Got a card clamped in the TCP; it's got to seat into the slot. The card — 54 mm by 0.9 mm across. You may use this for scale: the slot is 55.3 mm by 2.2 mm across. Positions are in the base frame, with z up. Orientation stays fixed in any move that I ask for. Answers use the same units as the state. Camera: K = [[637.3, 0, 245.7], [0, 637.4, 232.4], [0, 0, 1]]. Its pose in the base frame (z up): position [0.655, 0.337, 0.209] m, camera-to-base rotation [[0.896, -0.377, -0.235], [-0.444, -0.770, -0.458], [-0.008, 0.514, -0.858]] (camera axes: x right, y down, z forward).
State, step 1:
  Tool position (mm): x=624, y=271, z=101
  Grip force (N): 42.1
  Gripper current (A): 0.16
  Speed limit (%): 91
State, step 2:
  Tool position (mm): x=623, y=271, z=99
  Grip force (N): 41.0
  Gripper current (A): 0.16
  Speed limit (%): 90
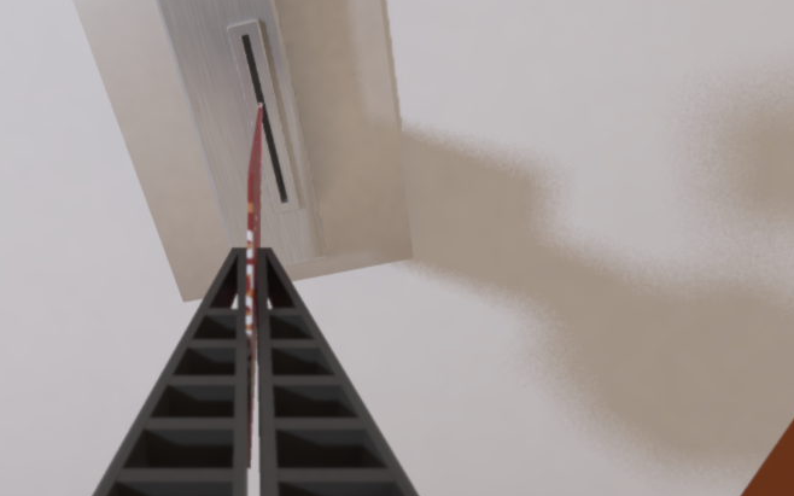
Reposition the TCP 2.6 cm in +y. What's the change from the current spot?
x=0, y=26, z=0
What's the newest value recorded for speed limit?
90%
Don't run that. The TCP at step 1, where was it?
x=624, y=271, z=101
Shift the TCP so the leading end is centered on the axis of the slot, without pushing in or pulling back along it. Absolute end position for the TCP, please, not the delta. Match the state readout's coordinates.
x=632, y=284, z=99
